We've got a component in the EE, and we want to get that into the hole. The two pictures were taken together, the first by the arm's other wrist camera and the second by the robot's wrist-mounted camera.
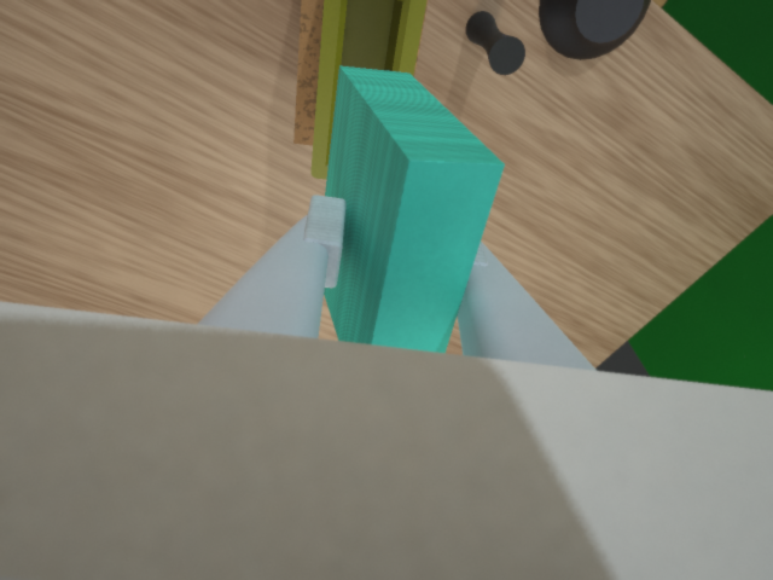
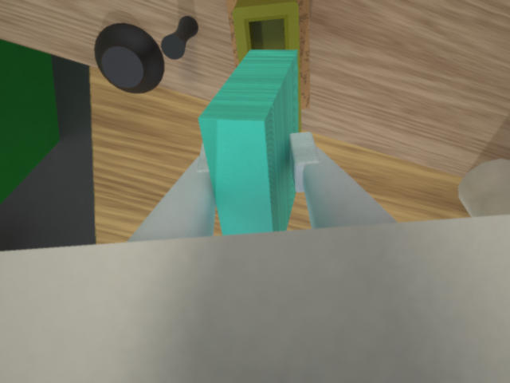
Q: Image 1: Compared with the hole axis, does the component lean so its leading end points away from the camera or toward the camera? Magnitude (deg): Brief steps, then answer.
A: Leading end at [358, 181]
30 mm back along its center line: [392, 245]
If it were straight, that would be at [363, 246]
The difference has a component of 3.5 px away from the camera
At about 4.02 px/mm, that's 3.5 / 4.02 = 0.9 mm
Its back end leans asin(0.9 / 30) = 2° that way, so its leading end points toward the camera
=> toward, 2°
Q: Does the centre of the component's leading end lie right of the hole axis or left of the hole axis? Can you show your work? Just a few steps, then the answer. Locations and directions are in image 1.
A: Leading end at [358, 181], hole at [364, 89]
Gap along the axis ≈ 59.9 mm
Pushed straight in, it lands at [352, 101]
Its miss has a component of 13.0 px left
Scale that way ≈ 2.96 px/mm
Offset = 13.0 / 2.96 = 4.4 mm
=> left
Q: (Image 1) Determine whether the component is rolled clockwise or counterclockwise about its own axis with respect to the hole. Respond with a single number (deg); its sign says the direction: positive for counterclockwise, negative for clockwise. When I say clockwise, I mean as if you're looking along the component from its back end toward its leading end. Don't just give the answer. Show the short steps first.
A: Across its leading end, its midline runs from [326, 180] to [389, 182]
Matched to the hole, that would run from [326, 180] to [389, 181]
So it's rolled about 1° clockwise
=> -1
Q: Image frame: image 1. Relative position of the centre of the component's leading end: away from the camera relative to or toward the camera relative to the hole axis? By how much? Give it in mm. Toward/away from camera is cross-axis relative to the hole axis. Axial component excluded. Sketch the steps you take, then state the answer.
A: Image 1: leading end at [358, 181], hole at [364, 89]
Image 2: leading end at [277, 122], hole at [270, 77]
Let g be the gap along the axis, d the offset away from image 1's camera, and s the offset to the right in image 1
s ≈ -4.4 mm
In image 1 it looks 21.3 mm out along the axis: 0.3 g + 0.95 d + 0.04 s = 21.3
In image 2 it looks 16.3 mm out along the axis: 0.35 g - 0.89 d + 0.3 s = 16.3
Solving: g = 59.8 mm, d = 3.7 mm
=> away, 3.7 mm
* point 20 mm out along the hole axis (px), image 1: [367, 109]
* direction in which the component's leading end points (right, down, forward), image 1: [-0.28, -0.60, 0.75]
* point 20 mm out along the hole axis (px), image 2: [270, 92]
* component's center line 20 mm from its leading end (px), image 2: [265, 150]
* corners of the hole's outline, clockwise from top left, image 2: [248, 22], [283, 19], [288, 123], [259, 125]
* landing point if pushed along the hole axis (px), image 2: [276, 68]
